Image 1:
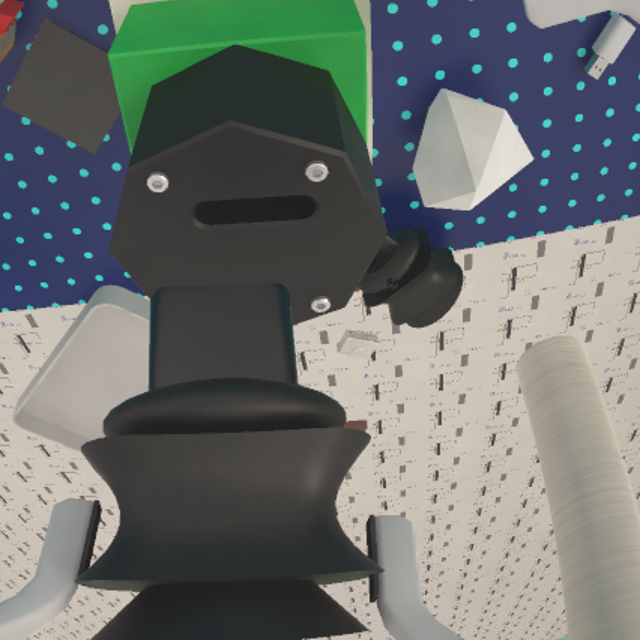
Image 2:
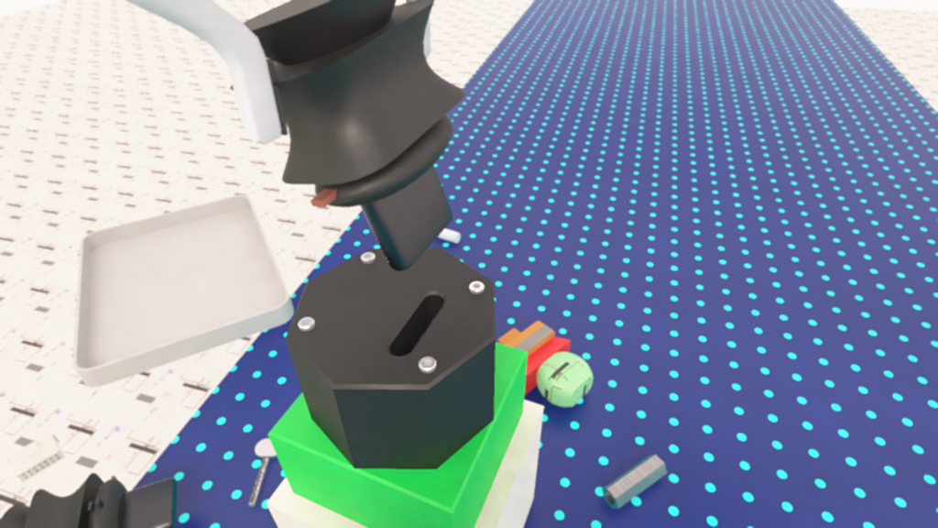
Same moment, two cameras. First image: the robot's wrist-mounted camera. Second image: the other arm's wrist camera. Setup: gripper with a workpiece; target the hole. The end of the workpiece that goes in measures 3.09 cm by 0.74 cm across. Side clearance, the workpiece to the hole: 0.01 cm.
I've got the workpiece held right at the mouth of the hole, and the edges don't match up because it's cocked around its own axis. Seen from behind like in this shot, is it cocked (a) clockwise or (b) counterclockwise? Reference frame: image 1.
a
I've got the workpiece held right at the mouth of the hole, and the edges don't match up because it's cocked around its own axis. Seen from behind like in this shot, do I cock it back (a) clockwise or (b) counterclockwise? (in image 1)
b
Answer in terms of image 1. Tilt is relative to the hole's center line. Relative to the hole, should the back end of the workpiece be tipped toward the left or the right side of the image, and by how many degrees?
Toward the left side, 6 degrees
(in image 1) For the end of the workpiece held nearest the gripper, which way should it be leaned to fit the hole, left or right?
left
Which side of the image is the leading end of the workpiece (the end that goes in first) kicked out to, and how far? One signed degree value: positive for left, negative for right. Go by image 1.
6°
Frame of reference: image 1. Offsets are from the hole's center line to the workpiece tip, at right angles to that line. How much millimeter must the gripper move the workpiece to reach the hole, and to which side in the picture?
7.3 mm to the right
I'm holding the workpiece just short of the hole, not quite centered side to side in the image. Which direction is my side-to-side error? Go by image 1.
Leftward.
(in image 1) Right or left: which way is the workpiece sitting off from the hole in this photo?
left
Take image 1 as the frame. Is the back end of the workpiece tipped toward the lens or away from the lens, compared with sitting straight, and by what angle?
Away from the lens, 16°
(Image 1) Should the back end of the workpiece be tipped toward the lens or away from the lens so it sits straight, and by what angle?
Toward the lens, 16°
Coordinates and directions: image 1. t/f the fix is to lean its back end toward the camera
true
